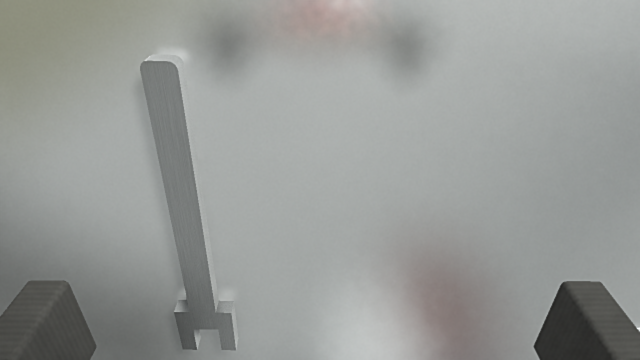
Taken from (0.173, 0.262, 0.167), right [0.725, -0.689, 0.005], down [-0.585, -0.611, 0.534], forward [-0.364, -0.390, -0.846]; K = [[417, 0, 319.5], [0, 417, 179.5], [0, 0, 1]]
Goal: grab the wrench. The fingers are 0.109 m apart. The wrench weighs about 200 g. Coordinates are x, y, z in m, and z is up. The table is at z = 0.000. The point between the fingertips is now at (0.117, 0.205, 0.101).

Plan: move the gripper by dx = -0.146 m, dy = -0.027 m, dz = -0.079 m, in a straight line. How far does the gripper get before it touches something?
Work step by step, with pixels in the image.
Path of the gripper's tip: (316, 315) to (159, 346)
Height above the table: 0.101 m to 0.022 m
Nothing is in the way.
Answer: All the way
